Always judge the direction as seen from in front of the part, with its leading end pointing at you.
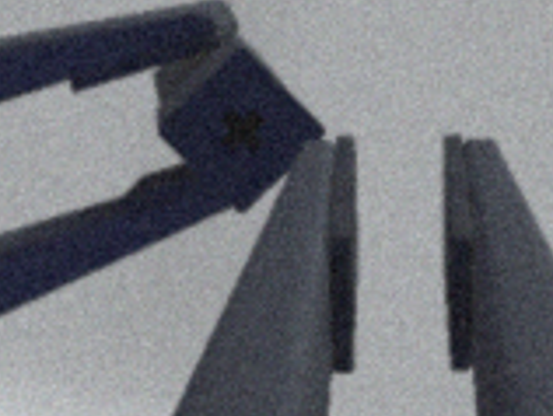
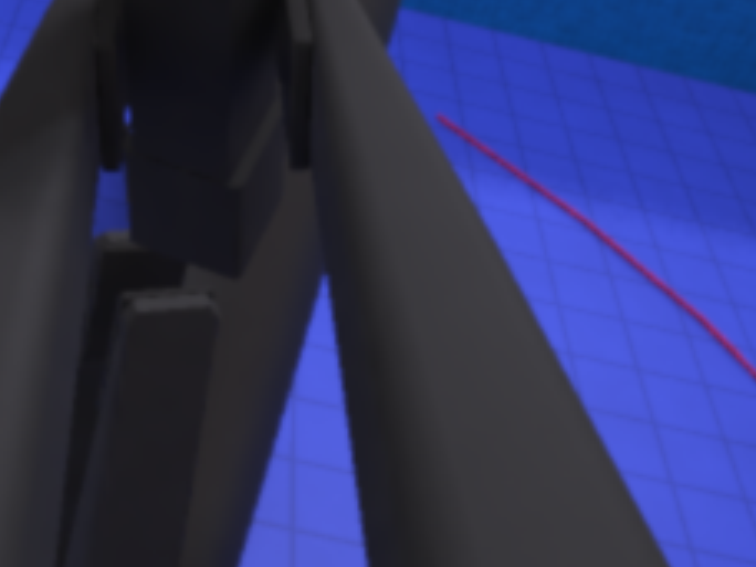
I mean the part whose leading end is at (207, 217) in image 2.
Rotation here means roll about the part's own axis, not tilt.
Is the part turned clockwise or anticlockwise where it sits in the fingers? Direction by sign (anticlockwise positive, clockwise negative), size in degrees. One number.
24
